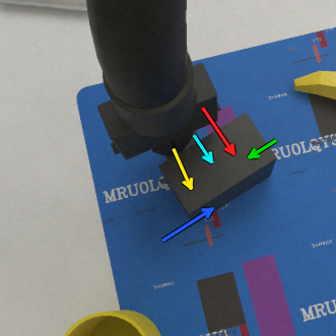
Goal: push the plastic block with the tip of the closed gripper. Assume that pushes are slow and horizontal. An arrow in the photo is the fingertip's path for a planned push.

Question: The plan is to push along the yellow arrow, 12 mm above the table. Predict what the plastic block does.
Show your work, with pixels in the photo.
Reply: The push goes from (173, 149) to (190, 188).
In the photo, it goes mostly down.
The center of mass is at (218, 171). Projected to the push's height, it's at (218, 176).
The push's line passes left of the center of mass.
Pushing down, left of the center of mass, turns it counterclockwise.
Answer: It slides, and turns counterclockwise by about 30° (seen from above).
